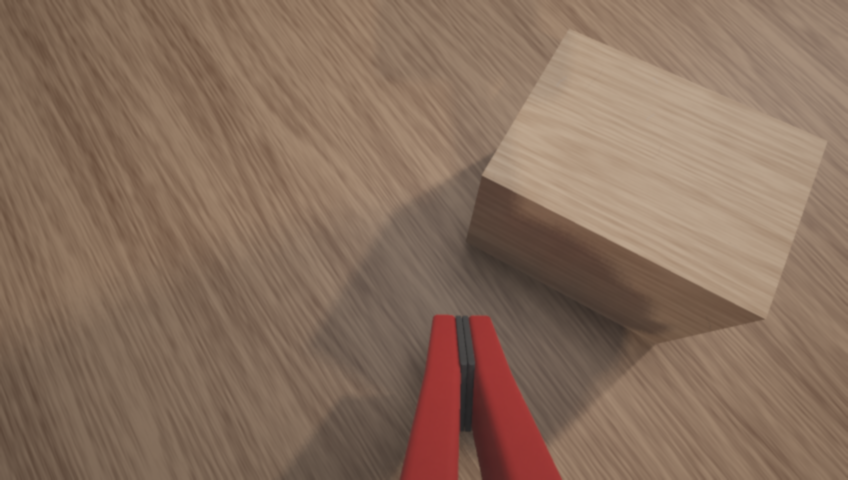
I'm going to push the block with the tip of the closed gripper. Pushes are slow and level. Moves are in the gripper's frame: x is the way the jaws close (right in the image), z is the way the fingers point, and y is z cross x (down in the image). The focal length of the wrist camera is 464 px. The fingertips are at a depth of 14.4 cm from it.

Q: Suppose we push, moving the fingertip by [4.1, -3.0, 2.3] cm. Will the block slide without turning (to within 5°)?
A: Yes

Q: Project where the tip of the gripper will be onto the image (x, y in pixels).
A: [583, 233]
